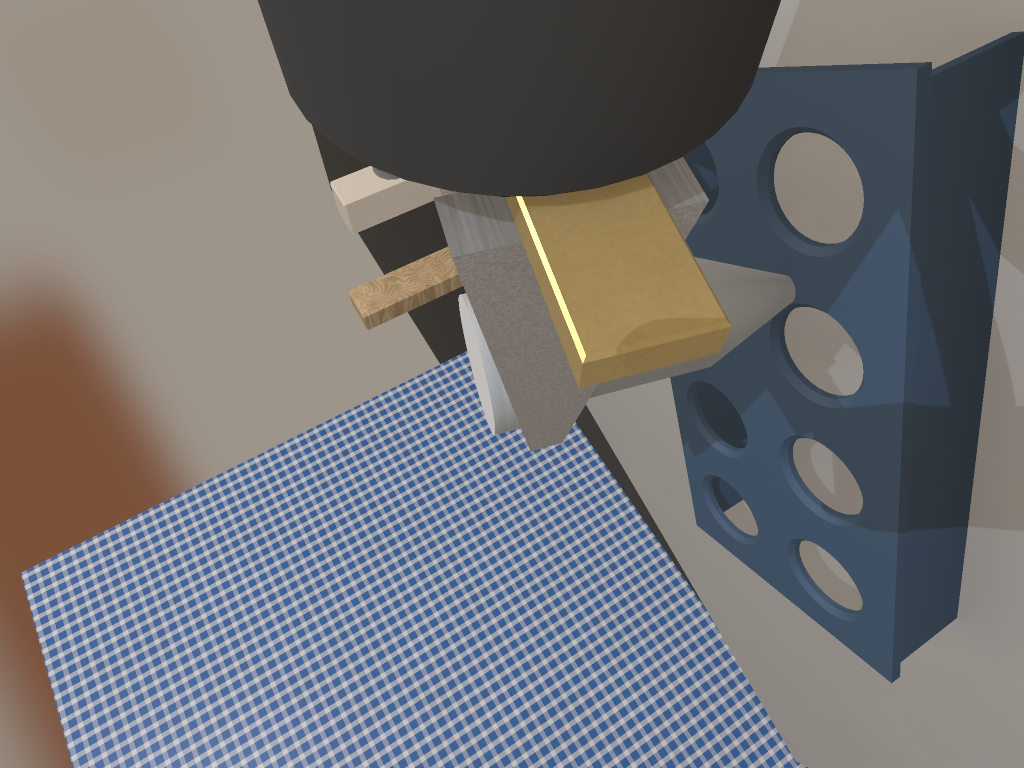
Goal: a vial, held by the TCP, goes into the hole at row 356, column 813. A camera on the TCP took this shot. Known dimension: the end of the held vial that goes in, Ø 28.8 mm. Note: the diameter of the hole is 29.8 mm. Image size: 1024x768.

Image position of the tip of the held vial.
(787, 289)
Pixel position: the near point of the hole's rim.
(846, 340)
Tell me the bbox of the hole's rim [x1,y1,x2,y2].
[774, 309, 857, 401]
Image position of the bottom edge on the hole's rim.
(842, 400)
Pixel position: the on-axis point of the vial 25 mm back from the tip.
(696, 311)
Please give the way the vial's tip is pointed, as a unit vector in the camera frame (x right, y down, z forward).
[0.96, -0.24, 0.13]
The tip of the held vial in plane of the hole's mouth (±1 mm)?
no
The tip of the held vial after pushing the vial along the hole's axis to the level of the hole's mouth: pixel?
(824, 268)
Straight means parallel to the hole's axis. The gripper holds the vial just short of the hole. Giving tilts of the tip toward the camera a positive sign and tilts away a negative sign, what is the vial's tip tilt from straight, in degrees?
+5°
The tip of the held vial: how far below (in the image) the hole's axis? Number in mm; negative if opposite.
-19.3
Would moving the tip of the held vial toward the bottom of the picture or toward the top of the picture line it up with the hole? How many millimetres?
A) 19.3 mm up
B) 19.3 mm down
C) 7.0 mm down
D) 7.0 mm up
B
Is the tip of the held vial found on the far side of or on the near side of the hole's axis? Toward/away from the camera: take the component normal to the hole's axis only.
near side
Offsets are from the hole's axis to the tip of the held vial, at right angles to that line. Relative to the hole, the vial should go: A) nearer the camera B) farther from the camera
B
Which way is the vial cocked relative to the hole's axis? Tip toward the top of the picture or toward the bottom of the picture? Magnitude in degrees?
14 deg down
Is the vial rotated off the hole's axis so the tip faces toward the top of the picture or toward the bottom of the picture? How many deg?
14 deg down
